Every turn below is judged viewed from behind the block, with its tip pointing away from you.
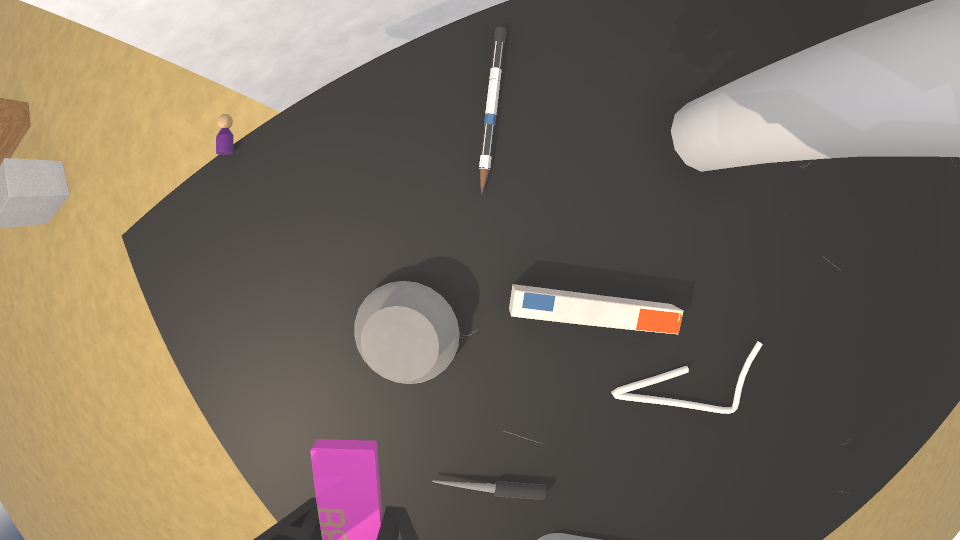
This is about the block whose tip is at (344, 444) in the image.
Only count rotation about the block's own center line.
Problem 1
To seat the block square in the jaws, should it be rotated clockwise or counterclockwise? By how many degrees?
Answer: 10 deg counterclockwise
